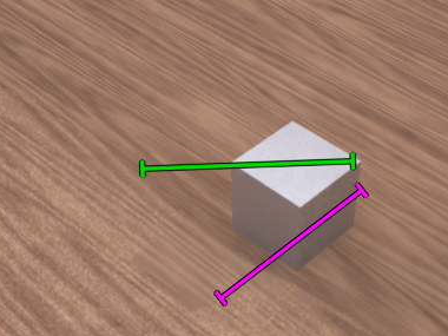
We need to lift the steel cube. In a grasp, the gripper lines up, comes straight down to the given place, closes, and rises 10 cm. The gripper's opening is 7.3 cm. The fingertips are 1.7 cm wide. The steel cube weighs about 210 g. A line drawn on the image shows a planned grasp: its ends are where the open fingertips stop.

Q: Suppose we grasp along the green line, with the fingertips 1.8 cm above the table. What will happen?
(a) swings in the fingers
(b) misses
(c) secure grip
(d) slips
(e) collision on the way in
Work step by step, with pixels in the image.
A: Open fingertips: [142, 168] and [352, 161]
Way in: clear.
The fingers overlap it by 1.2 cm from their tips.
They meet a corner or a slope.
That's too steep for friction to hold.
Answer: d
